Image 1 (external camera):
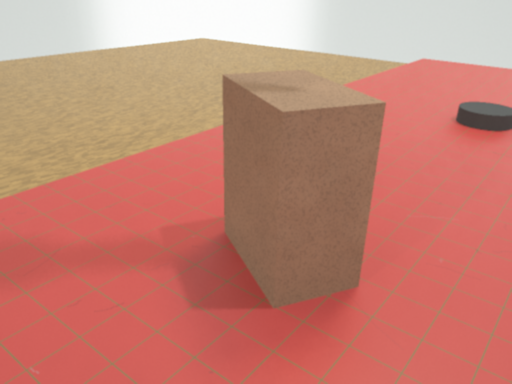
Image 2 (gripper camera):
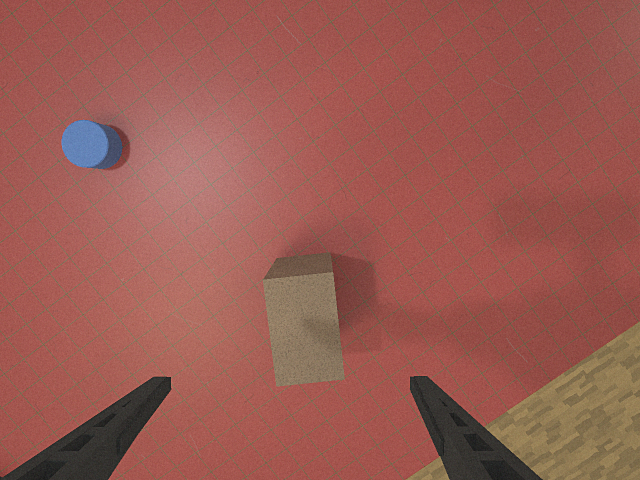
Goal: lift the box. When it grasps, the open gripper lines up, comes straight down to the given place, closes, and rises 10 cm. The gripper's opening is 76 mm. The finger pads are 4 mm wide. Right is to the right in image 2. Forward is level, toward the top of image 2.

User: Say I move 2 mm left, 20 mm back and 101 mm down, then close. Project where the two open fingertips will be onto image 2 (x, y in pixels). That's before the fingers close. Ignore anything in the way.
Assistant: [230, 339] and [370, 339]

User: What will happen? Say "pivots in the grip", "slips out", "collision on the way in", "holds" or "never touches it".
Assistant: never touches it

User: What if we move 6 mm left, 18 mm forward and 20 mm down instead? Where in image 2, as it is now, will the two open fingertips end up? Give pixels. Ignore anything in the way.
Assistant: [170, 310] and [383, 309]

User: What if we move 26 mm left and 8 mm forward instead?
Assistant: [88, 358] and [328, 357]
